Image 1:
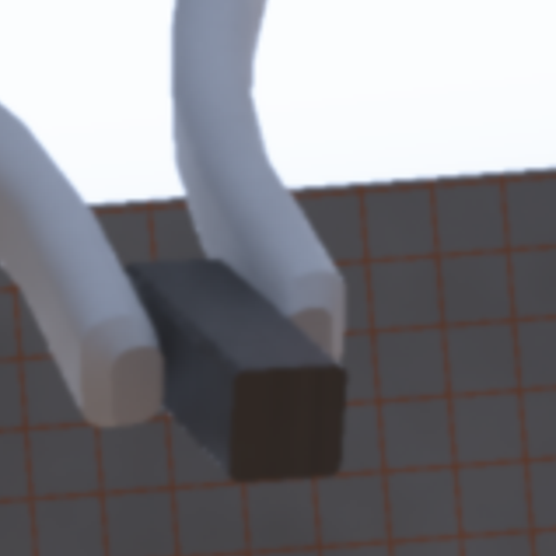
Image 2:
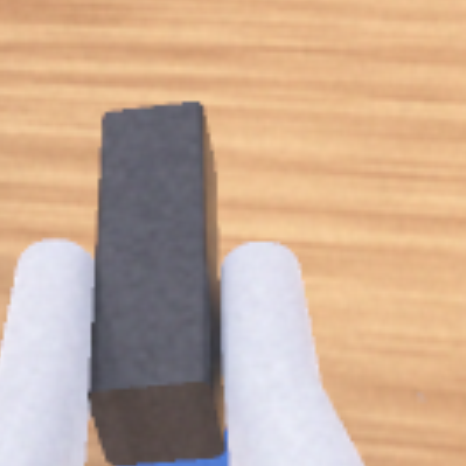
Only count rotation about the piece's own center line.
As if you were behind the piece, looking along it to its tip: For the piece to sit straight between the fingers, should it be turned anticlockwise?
No
